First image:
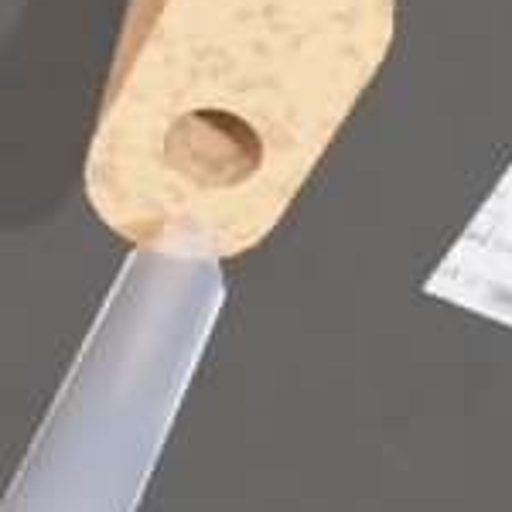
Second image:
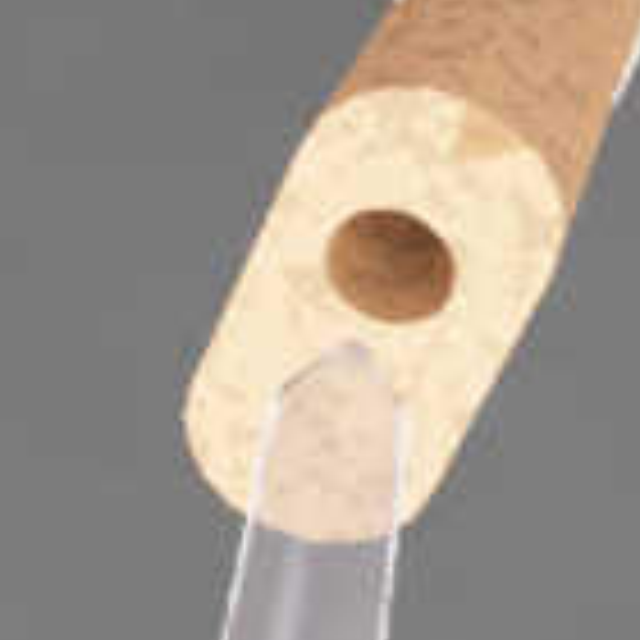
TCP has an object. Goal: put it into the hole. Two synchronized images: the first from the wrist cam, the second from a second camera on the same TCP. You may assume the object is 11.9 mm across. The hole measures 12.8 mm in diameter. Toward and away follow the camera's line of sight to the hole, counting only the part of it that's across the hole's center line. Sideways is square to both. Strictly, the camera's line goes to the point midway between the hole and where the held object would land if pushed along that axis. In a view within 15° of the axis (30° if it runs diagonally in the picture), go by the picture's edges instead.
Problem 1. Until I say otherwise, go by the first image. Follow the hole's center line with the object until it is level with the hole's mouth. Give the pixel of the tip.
(211, 149)
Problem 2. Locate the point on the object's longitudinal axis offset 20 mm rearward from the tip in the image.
(151, 331)
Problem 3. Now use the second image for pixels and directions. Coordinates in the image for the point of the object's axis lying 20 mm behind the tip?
(328, 488)
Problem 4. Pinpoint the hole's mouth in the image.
(390, 267)
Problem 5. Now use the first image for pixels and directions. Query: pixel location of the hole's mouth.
(213, 149)
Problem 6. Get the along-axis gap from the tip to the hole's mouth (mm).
16.6
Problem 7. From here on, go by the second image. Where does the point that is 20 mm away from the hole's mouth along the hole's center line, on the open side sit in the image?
(338, 371)
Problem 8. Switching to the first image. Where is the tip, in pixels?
(197, 231)
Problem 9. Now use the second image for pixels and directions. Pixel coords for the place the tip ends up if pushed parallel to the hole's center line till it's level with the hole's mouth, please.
(392, 267)
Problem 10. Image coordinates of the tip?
(350, 352)
